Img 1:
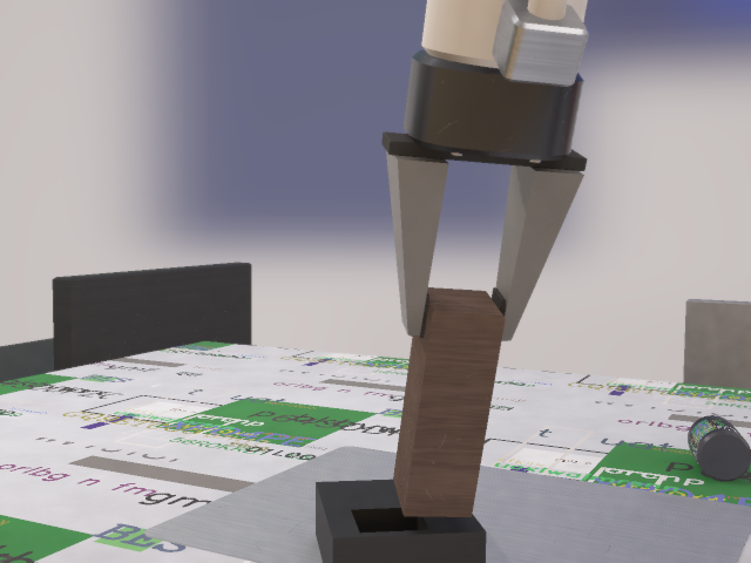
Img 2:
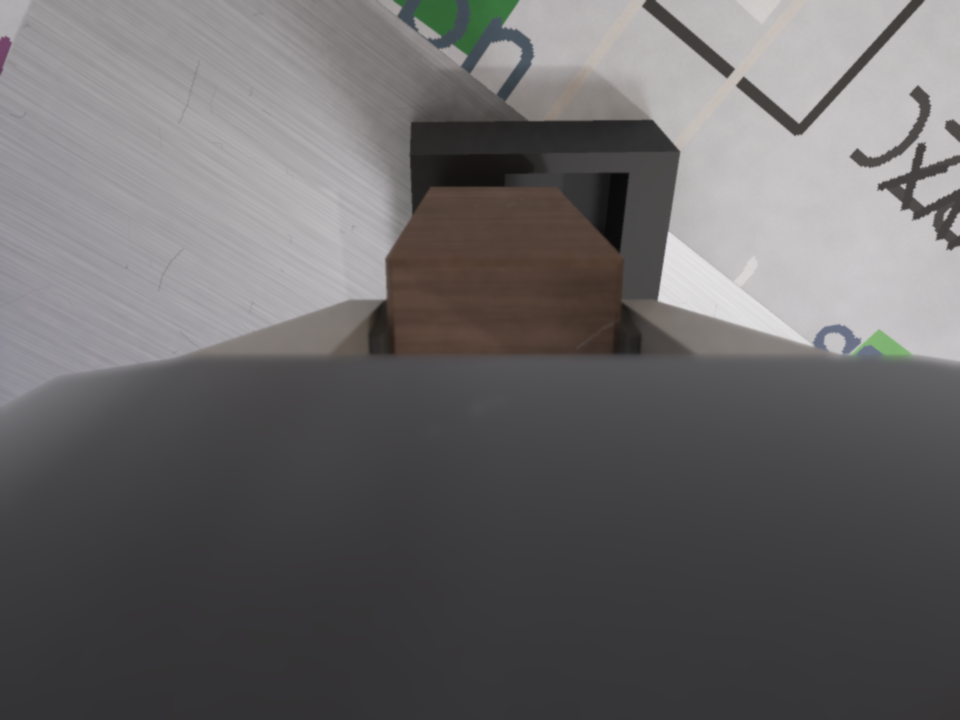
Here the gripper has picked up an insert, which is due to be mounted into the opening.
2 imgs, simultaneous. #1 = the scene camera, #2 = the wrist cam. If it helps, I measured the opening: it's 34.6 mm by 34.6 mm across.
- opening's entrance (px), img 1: [389, 519]
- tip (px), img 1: [431, 499]
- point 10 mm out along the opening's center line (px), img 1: [389, 499]
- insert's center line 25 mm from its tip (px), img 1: [437, 455]
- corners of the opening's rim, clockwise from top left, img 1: [350, 509], [417, 507], [431, 529], [359, 532]
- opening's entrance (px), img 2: [563, 231]
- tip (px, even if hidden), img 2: [493, 248]
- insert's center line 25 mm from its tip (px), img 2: [494, 266]
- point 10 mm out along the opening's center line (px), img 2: [568, 246]
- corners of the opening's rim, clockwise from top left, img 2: [505, 174], [629, 172], [616, 283], [502, 286]
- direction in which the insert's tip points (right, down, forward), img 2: [0.00, -0.31, 0.95]
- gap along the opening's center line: 9 mm
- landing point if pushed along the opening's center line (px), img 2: [490, 234]
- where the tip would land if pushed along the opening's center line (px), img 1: [430, 517]
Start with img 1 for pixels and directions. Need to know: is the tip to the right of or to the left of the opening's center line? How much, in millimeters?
20 mm right
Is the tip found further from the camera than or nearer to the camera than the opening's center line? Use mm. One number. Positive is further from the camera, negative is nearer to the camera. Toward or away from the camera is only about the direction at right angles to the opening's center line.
+5
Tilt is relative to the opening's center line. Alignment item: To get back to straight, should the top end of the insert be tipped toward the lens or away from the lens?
The top end should be tipped 14.3° away from the lens.
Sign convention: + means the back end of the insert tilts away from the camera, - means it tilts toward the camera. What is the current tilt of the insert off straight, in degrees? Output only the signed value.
-14.3
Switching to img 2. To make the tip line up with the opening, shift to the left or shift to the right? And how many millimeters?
20 mm right
